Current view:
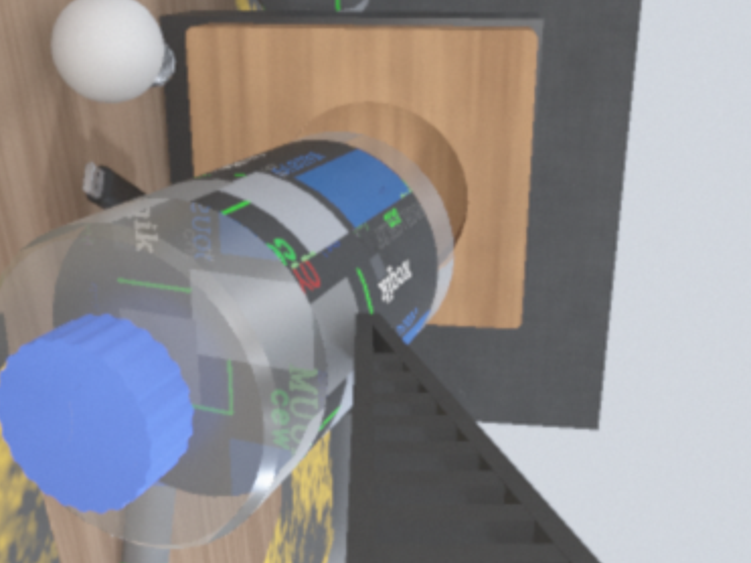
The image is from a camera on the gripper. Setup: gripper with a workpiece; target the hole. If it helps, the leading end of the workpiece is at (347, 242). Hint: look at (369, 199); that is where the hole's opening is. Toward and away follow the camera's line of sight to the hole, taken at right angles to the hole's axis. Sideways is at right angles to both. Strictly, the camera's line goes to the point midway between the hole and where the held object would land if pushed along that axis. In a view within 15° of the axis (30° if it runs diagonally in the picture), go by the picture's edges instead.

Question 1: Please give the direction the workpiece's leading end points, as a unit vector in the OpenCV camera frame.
[0.37, -0.28, 0.89]

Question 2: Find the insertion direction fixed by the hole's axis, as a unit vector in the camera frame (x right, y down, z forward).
[0.14, -0.31, 0.94]

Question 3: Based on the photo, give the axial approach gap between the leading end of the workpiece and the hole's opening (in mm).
46.3 mm

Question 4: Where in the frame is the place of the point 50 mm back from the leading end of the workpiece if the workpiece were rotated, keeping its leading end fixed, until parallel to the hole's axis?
(312, 307)

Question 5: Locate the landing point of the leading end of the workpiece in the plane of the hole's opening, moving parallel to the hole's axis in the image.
(370, 200)

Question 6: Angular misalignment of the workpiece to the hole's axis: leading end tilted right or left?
right
